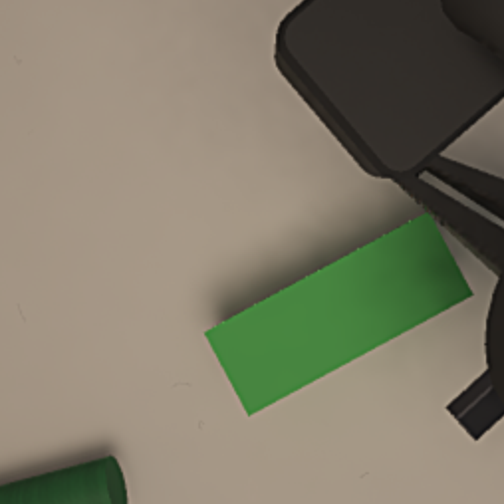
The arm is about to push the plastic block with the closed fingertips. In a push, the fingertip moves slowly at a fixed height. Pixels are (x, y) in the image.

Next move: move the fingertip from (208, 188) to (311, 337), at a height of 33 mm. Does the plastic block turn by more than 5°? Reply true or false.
true
